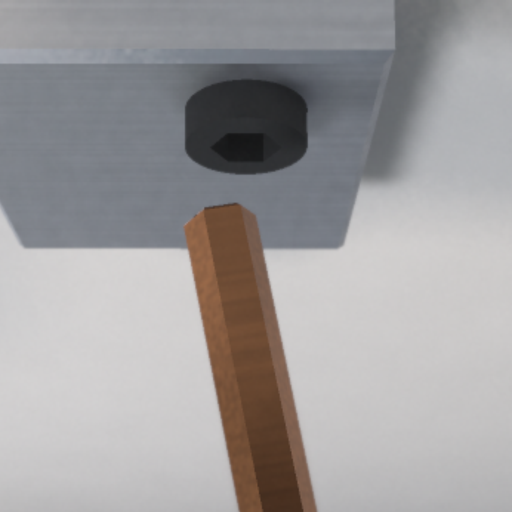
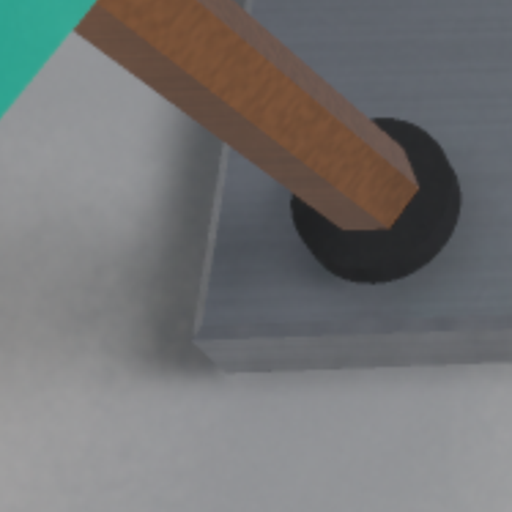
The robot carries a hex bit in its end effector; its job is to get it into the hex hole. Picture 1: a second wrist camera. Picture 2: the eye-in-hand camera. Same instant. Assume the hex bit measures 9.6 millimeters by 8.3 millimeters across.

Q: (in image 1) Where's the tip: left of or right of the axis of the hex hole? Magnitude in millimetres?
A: left, 3.6 mm

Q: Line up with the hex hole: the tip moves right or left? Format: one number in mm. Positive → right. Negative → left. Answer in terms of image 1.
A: +3.6

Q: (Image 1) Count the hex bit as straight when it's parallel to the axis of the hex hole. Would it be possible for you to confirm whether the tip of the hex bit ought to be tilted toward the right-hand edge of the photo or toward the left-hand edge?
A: It ought to be tilted toward the right-hand edge.

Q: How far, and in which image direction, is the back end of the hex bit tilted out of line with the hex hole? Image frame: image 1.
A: 11° to the right

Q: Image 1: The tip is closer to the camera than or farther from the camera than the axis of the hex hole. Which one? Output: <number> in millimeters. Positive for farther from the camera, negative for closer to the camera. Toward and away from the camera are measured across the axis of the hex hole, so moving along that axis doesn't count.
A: -4.4
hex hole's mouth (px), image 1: (246, 147)
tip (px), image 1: (219, 216)
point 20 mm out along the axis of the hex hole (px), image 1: (245, 287)
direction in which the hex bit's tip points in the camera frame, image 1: [-0.19, -0.96, 0.19]
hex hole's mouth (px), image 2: (371, 191)
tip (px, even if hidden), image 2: (376, 191)
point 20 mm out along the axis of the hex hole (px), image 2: (326, 120)
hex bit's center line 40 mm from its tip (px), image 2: (178, 32)
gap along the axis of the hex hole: 11.9 mm
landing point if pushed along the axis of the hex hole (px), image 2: (400, 230)
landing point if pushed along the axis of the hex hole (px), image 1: (219, 132)

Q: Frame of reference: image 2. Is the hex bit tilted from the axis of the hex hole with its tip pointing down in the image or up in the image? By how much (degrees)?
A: up, 1 degree
